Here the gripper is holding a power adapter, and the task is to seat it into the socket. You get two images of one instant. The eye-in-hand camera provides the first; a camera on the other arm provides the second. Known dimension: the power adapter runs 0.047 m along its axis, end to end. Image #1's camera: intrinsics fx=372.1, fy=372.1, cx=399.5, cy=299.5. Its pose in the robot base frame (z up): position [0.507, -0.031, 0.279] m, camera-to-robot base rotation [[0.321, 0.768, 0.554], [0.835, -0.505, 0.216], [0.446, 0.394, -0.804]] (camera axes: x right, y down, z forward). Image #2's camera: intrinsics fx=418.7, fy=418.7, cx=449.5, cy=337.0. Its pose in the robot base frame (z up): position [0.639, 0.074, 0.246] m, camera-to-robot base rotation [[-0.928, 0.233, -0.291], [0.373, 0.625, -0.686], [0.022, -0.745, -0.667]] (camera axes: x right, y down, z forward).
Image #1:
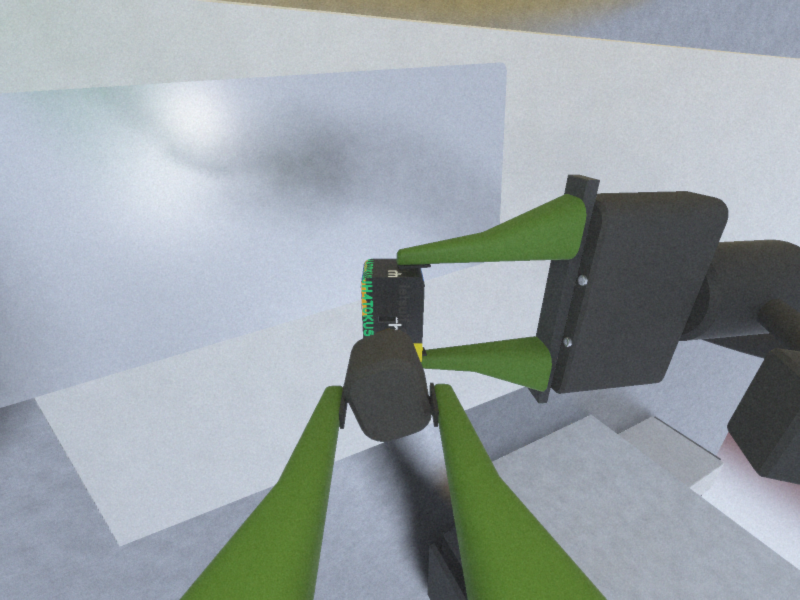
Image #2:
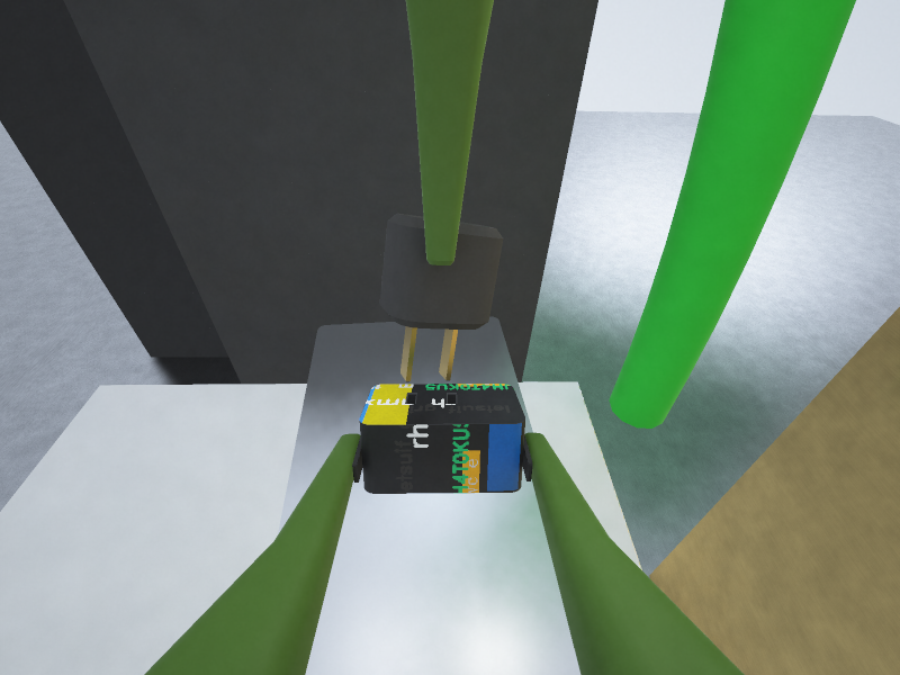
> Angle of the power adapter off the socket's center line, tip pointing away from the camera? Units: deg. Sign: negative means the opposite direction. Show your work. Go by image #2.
Tip at x=425, y=377
30 mm back along its center line: x=438, y=281
If it were straight, that would be at x=423, y=280
The difference has a component of 0.0 px farther from the camera
At about 0.59 px/mm, that's 0.0 / 0.59 = 0.0 mm
Its tail end leans asin(0.0 / 30) = 0° that way
=> 0

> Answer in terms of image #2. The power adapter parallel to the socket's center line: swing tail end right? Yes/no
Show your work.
Tip at x=425, y=377
30 mm back along its center line: x=438, y=281
If it were straight, that would be at x=423, y=280
The difference has a component of 14.4 px right
At about 3.5 px/mm, that's 14.4 / 3.5 = 4.1 mm
Its tail end leans asin(4.1 / 30) = 8° that way, so its tip points left
=> No

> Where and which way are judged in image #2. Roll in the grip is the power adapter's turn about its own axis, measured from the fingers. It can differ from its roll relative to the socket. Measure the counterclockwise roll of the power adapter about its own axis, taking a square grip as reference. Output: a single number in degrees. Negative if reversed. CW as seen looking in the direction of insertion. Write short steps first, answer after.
Across its tip, its midline runs from x=402, y=378 to x=446, y=377
Square in the fingers, that would run from x=402, y=374 to x=448, y=380
So it's rolled about 20° counterclockwise
=> 20

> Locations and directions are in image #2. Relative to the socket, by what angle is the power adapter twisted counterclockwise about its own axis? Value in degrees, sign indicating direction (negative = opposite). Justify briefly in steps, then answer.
Across its tip, its midline runs from x=402, y=378 to x=446, y=377
Matched to the socket, that would run from x=402, y=374 to x=448, y=380
So it's rolled about 20° counterclockwise
=> 20

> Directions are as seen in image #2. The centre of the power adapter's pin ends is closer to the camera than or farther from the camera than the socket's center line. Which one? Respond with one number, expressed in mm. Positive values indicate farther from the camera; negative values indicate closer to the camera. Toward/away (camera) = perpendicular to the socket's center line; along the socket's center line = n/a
-0.5

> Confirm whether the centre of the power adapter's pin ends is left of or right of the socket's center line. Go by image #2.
Left
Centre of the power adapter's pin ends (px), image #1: x=388, y=343
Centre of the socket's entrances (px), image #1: x=387, y=331
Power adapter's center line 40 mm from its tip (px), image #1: x=388, y=394
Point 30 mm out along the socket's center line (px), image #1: x=387, y=372
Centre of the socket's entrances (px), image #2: x=431, y=398
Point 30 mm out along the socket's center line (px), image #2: x=430, y=304
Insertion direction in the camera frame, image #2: [0.00, 0.95, 0.30]
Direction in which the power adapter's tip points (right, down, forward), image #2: [-0.14, 0.95, 0.29]
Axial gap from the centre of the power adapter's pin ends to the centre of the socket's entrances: 7.2 mm
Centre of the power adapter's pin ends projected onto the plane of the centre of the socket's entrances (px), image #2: x=425, y=399
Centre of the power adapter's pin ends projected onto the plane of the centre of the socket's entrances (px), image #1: x=388, y=335
